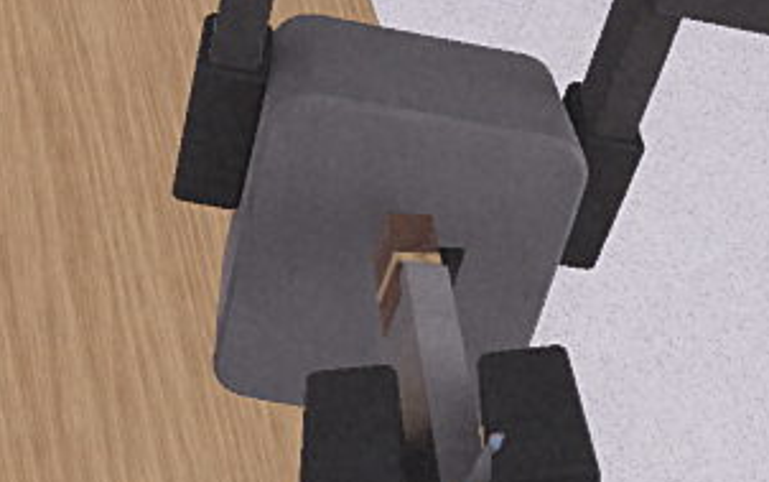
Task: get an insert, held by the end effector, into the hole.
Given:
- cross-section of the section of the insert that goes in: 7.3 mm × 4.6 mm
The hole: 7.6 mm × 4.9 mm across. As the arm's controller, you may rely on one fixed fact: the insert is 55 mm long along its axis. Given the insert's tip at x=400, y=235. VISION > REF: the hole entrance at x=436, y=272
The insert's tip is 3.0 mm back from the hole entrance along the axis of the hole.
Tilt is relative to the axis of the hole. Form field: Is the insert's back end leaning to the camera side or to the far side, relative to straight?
The back end leans 8.3° to the far side.
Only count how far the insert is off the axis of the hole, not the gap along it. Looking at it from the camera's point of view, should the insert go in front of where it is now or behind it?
behind
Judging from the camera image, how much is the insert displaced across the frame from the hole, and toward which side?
3.3 mm toward the left
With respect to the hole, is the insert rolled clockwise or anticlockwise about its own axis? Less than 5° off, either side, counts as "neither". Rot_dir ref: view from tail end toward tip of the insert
neither
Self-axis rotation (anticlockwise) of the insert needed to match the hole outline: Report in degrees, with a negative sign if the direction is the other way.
2.7
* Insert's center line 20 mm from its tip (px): x=422, y=367
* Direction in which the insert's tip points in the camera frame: [-0.03, -0.50, 0.87]
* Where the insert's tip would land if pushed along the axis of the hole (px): x=399, y=221
